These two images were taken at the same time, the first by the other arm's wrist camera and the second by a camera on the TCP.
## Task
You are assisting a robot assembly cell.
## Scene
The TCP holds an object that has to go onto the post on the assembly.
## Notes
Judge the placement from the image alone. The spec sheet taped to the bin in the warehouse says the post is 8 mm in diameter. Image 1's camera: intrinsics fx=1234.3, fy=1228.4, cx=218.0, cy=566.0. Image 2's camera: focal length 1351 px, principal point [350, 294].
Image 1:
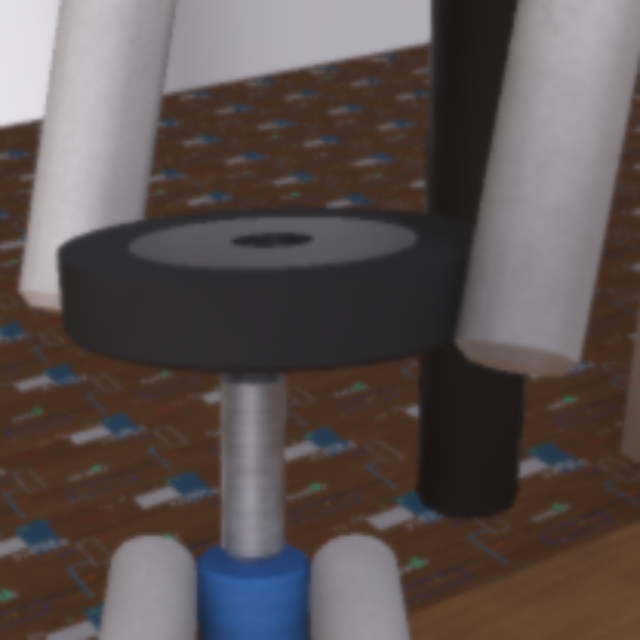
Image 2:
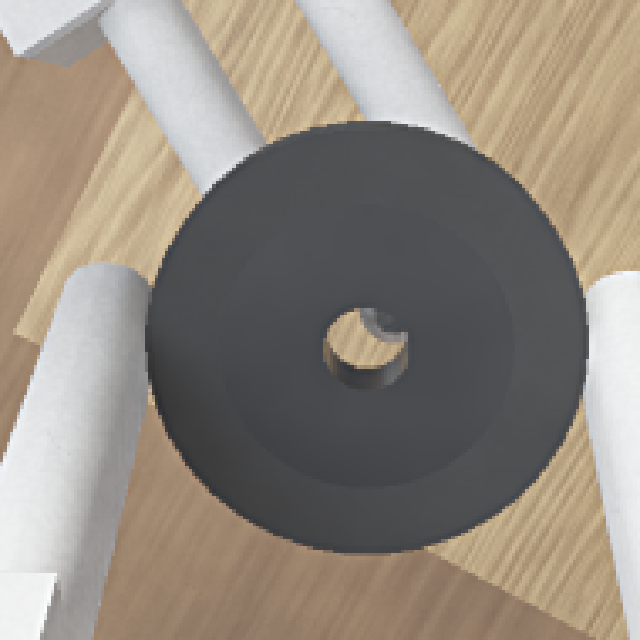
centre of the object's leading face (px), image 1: [274, 318]
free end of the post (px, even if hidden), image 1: [252, 362]
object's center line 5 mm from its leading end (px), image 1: [273, 275]
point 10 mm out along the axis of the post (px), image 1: [252, 279]
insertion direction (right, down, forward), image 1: [0.01, 0.93, 0.38]
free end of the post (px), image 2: [393, 316]
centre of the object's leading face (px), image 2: [367, 329]
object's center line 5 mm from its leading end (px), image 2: [366, 340]
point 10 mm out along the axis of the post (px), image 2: [394, 342]
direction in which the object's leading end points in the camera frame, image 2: [0.02, -0.23, 0.97]
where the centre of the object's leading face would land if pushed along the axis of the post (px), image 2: [367, 315]
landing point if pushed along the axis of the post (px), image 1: [273, 365]
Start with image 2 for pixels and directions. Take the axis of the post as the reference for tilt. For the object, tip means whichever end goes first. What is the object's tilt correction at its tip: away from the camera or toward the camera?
The tip needs 3° toward the camera.
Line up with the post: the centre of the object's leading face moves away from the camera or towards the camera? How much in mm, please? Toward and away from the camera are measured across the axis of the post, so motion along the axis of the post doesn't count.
away, 0.3 mm
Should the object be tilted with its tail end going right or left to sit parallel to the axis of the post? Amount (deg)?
0 degrees
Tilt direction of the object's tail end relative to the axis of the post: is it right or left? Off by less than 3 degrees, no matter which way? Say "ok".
ok
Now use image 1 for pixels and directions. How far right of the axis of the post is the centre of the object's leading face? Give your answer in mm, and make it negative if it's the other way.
2.6
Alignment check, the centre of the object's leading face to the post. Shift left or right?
left
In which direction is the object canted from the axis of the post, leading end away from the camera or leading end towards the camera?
away
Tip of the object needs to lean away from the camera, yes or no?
No
